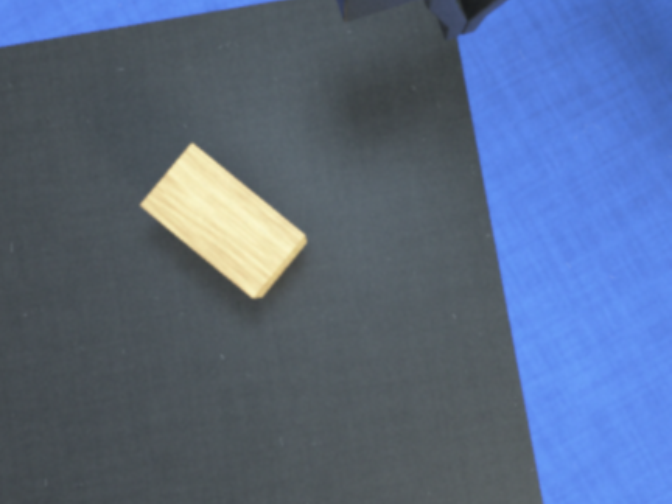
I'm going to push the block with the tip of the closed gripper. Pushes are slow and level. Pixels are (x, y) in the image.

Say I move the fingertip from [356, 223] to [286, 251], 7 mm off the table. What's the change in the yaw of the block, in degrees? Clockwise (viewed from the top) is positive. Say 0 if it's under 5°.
28
